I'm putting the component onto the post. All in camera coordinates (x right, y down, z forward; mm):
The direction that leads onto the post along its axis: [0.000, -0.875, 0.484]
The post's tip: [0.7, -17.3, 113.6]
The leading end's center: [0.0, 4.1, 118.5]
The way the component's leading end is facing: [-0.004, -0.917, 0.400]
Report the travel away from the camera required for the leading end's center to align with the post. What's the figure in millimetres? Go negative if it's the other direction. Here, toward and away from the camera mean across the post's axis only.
-14.6
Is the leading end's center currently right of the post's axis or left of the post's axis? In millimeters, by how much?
0.7 mm left
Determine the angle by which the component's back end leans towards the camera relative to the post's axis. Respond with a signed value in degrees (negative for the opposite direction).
-5
